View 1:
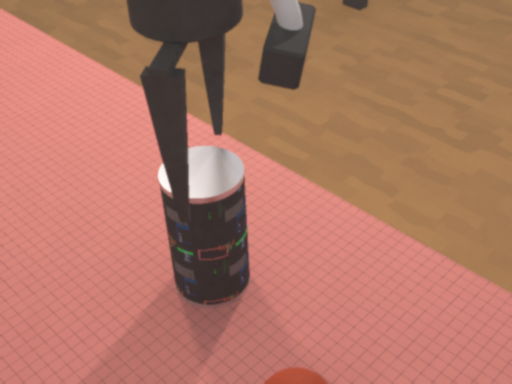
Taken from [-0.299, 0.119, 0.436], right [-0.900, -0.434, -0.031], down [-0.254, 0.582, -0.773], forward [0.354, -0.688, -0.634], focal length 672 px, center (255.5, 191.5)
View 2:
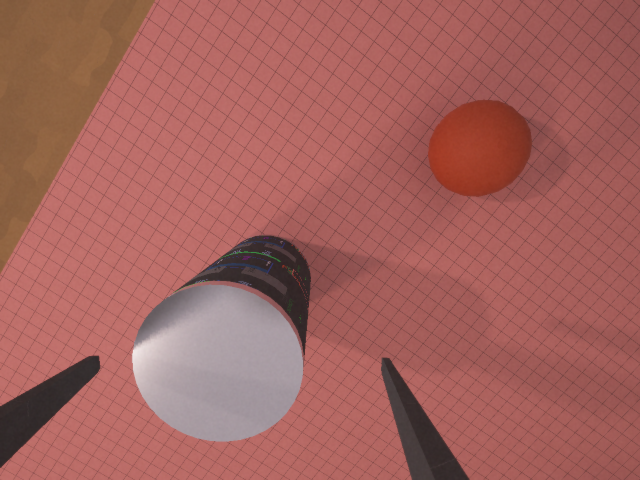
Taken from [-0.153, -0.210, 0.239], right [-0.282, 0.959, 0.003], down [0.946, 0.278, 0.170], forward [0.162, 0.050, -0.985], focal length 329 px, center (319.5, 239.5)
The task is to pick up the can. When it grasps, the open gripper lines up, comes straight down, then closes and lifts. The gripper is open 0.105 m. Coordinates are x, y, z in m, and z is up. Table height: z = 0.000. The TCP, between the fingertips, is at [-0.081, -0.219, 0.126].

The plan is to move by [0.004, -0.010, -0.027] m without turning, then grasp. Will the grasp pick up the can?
Yes.
